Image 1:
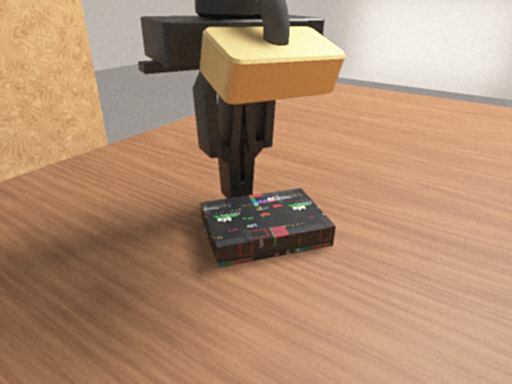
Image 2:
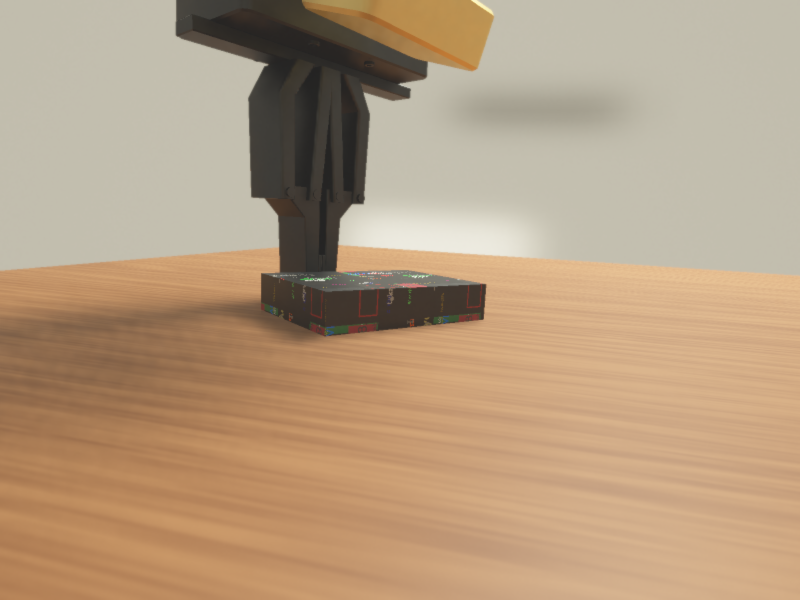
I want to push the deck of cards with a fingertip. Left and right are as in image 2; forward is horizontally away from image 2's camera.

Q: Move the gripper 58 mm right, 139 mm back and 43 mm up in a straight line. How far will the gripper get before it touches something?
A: About 7 mm
